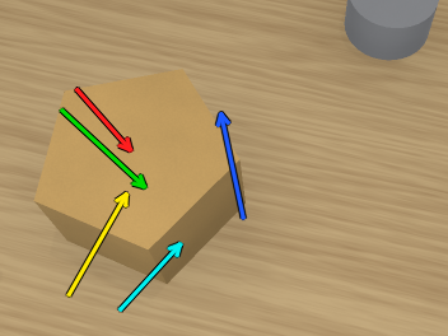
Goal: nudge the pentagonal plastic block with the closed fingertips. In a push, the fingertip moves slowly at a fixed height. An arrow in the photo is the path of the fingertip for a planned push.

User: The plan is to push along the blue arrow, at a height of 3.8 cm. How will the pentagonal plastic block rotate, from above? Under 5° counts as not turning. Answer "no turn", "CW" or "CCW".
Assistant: CCW
